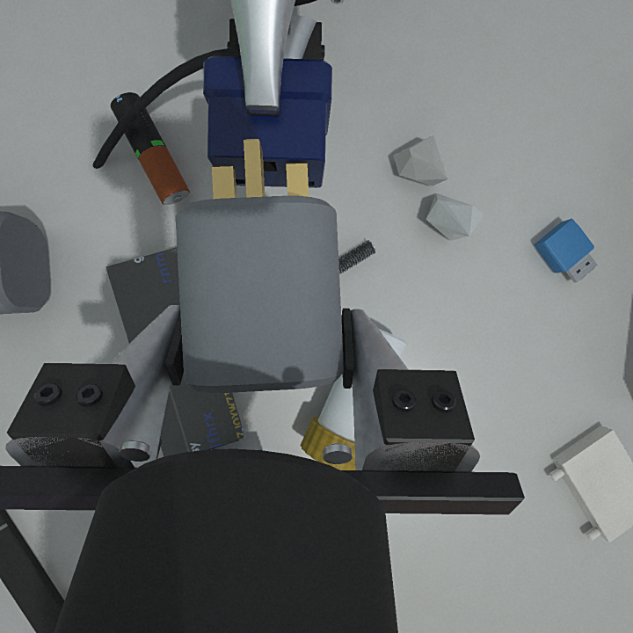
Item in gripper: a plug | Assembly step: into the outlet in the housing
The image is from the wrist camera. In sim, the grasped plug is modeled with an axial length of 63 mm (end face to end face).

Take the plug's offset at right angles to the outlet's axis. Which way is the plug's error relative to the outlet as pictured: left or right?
Left
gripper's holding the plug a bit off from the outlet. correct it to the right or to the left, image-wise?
to the right
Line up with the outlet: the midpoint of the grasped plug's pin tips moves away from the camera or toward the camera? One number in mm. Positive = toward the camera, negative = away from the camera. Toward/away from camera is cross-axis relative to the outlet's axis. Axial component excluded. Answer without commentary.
-20.7
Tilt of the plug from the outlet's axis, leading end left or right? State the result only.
Left
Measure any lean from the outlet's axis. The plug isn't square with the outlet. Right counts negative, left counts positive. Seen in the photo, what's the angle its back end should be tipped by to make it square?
4.0°
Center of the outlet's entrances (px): (270, 174)
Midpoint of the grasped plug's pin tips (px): (256, 154)
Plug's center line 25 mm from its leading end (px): (261, 244)
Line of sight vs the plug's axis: 70.3°
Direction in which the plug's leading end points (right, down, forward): [-0.05, -1.00, -0.02]
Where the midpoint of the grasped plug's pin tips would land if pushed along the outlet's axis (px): (256, 150)
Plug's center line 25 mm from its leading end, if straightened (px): (254, 244)
